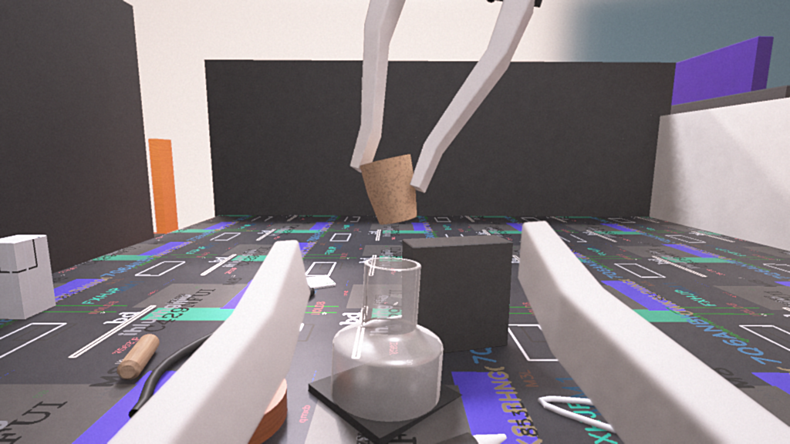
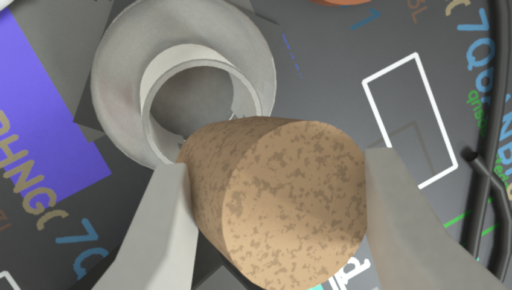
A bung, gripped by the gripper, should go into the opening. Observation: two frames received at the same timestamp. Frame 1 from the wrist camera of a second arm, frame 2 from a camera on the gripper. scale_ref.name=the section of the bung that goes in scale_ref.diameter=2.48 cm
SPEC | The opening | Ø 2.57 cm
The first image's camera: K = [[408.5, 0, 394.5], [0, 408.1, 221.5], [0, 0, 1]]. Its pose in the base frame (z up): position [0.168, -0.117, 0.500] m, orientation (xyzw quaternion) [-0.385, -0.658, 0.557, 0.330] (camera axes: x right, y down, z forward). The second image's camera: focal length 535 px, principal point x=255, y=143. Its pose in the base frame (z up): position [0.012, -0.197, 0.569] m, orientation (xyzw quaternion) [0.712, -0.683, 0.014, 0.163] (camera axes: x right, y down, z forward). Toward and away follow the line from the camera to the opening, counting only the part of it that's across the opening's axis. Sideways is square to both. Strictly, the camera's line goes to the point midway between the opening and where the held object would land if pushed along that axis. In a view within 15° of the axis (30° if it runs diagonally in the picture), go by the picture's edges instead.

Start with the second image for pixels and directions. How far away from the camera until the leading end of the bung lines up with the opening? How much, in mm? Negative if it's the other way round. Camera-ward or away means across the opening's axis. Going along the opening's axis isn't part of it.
-4.8

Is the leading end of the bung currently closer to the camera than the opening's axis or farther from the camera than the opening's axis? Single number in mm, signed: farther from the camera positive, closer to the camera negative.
4.8

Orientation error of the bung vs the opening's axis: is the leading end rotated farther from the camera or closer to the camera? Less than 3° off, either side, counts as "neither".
neither

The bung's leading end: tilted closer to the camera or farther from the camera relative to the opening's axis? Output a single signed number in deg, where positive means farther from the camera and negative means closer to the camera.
1

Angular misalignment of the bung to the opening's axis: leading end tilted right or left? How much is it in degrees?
Left, 16°

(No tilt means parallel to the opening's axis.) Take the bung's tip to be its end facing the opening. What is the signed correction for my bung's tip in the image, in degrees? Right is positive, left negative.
16°

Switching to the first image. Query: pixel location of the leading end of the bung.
x=398, y=219

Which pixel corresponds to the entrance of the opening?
x=392, y=263

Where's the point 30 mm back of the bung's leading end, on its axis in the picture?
x=385, y=162

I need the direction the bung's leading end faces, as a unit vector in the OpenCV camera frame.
[0.21, 0.97, 0.12]

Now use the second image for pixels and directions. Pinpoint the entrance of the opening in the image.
x=203, y=119

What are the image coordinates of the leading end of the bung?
x=221, y=169

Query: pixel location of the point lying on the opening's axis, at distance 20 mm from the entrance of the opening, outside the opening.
x=216, y=143

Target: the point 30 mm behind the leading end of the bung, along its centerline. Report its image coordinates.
x=298, y=205

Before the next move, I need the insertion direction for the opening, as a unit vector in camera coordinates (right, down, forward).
[-0.22, -0.28, 0.94]

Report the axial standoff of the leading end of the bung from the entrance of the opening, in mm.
22.1 mm

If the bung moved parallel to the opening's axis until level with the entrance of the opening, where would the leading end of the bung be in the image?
x=207, y=139

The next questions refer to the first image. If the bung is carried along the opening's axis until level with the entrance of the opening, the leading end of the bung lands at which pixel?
x=395, y=261
